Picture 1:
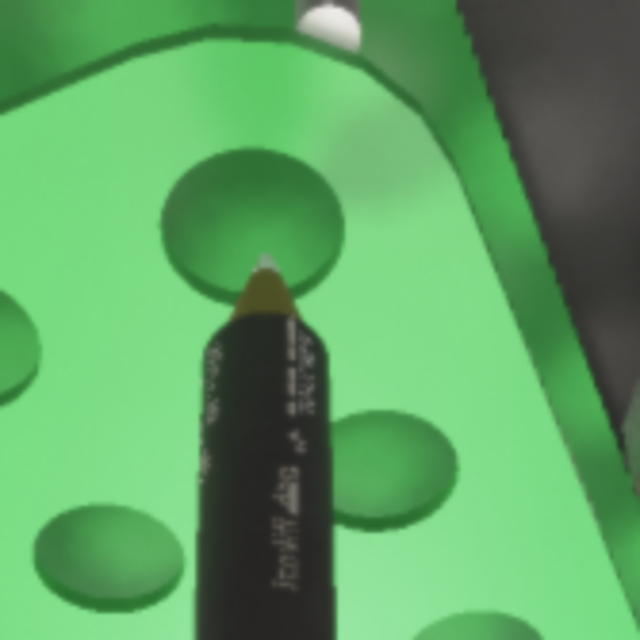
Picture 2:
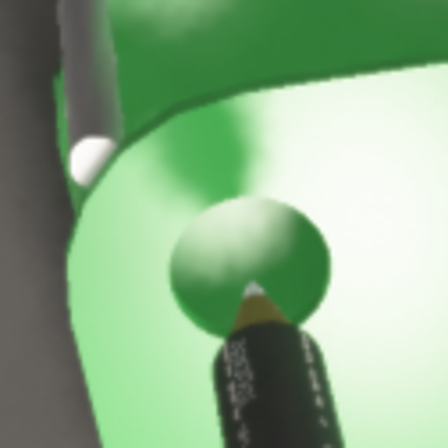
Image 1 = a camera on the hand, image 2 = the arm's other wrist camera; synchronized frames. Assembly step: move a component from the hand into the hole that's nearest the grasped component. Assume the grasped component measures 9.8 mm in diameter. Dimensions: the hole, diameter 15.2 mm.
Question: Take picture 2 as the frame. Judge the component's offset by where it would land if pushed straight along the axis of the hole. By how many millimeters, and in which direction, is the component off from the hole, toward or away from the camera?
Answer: 1.4 mm toward the camera
